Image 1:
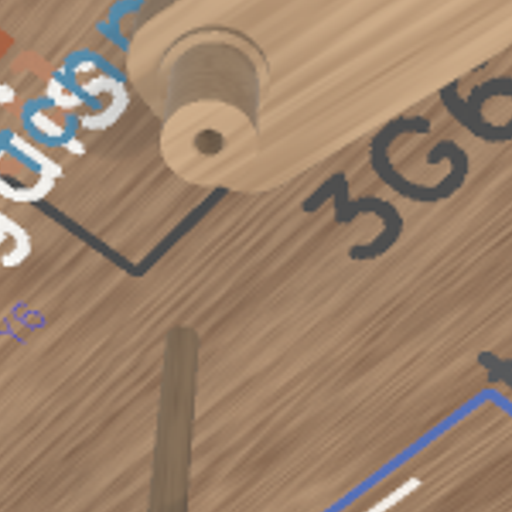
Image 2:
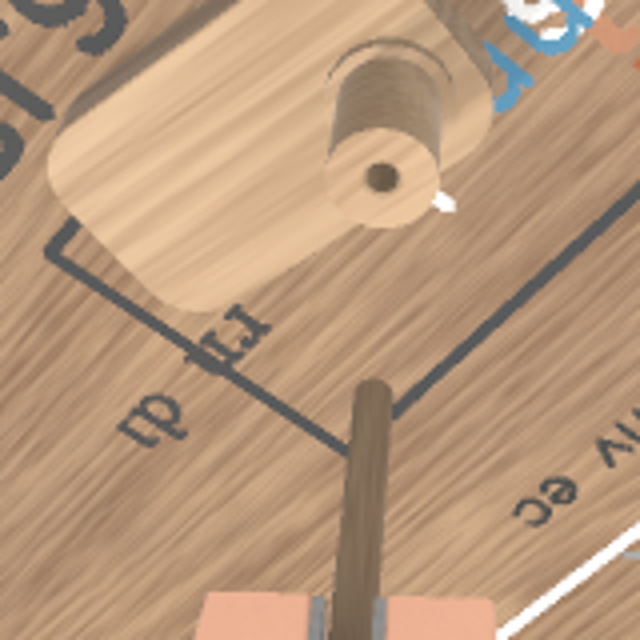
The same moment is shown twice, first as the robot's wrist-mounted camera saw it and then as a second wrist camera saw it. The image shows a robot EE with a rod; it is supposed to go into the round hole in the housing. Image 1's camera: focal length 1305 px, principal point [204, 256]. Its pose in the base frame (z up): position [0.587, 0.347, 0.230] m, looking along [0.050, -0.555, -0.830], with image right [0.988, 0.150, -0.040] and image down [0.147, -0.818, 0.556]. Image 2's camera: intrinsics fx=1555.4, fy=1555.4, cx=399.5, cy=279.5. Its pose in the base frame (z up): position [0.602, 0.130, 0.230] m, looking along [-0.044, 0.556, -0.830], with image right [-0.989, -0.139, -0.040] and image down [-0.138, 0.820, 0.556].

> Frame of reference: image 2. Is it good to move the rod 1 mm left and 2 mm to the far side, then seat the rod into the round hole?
Yes. It's already straight, so go ahead.
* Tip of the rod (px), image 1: [182, 338]
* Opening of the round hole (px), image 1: [209, 144]
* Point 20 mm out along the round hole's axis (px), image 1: [204, 206]
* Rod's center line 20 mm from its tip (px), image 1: [173, 438]
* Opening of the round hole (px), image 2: [382, 179]
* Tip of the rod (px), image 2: [373, 394]
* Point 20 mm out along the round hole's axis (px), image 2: [374, 255]
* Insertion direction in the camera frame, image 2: [0.04, -0.56, 0.83]
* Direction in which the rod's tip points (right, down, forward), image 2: [0.04, -0.56, 0.83]
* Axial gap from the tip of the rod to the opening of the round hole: 51 mm
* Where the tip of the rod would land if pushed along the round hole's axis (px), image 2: [393, 170]
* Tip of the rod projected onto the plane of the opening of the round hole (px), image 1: [199, 152]
